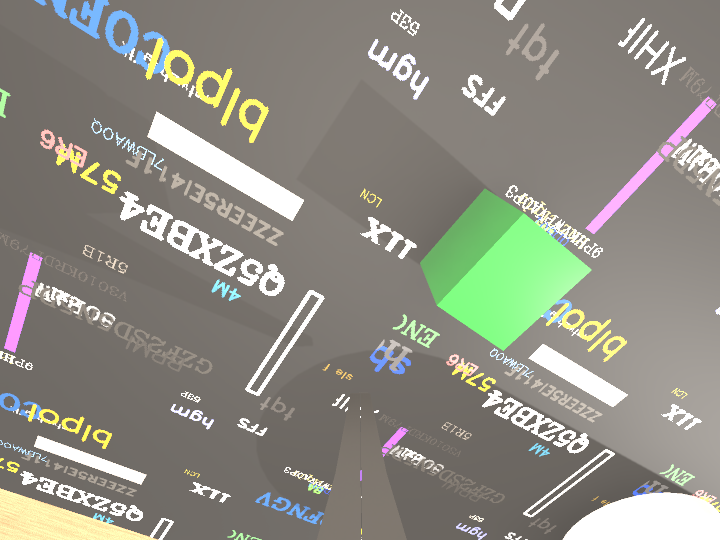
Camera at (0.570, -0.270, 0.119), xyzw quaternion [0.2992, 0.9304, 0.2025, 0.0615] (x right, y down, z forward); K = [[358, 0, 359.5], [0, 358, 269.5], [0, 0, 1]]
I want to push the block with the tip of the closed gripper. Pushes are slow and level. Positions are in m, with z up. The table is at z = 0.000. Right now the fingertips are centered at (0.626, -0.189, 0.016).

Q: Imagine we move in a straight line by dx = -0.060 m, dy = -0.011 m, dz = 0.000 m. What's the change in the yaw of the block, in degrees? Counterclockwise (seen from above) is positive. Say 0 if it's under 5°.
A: 23
